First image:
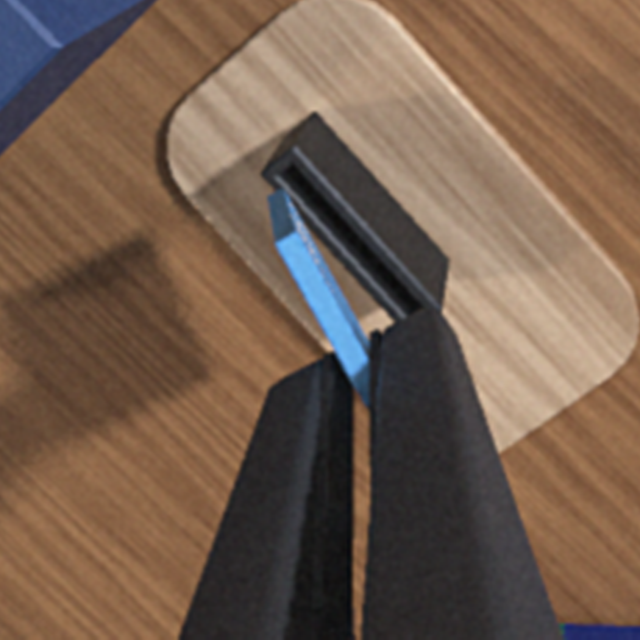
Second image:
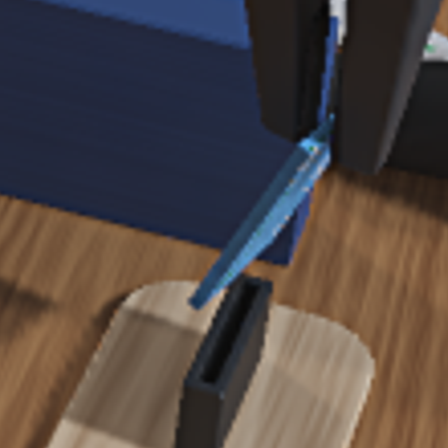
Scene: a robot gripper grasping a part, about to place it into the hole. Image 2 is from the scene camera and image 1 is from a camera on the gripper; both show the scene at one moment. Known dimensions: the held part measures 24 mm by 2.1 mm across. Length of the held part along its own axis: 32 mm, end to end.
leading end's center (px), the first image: (325, 282)
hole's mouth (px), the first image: (350, 243)
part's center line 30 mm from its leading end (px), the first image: (352, 355)
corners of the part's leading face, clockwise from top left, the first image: (266, 196), (282, 187), (384, 368), (368, 378)
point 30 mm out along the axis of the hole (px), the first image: (300, 382)
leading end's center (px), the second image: (229, 272)
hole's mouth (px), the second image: (229, 329)
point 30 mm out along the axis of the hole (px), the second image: (255, 157)
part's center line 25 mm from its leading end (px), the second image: (316, 151)
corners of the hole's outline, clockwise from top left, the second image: (243, 279), (259, 283), (215, 383), (197, 378)
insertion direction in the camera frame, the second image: [-0.11, 0.90, 0.43]
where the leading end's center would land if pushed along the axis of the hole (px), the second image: (221, 324)
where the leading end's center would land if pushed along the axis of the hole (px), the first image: (339, 246)
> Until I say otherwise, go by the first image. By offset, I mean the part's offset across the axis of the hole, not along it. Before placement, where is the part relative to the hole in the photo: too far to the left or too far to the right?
It's too far to the left.
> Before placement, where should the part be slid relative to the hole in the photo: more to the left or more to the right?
It should be slid more to the right.
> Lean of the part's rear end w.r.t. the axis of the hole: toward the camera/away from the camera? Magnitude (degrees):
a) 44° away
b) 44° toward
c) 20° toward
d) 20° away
c
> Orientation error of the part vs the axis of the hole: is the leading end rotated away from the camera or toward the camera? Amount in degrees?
away, 20°
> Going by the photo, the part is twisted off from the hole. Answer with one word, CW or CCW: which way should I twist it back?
CCW
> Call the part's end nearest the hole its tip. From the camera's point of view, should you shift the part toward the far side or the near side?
The near side
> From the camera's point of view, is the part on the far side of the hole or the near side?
The far side
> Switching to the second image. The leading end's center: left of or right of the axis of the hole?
left
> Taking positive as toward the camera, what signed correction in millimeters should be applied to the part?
+0.8 mm
